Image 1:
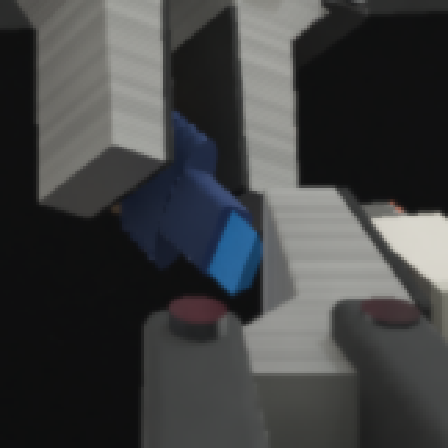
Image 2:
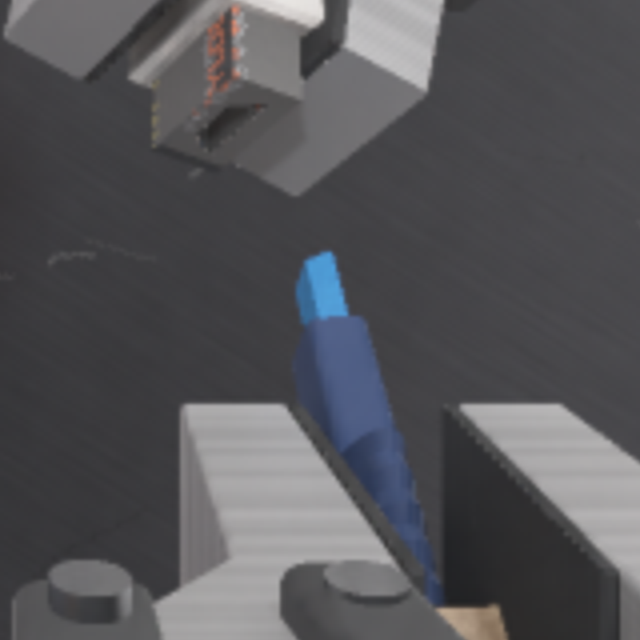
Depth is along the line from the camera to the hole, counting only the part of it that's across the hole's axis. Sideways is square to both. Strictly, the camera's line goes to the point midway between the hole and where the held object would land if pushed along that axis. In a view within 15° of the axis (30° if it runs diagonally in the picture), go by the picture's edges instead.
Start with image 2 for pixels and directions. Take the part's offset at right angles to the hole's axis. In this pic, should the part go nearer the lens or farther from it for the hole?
Nearer
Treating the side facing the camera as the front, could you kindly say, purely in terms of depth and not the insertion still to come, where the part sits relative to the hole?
Behind it
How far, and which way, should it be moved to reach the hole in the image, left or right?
6.6 mm left
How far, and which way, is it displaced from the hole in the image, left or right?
6.6 mm right
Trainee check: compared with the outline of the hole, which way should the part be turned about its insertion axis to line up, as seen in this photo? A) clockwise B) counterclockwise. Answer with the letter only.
A
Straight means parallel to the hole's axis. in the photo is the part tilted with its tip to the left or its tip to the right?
left
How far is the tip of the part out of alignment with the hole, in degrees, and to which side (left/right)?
9 degrees, left
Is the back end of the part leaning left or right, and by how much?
Right, 9°
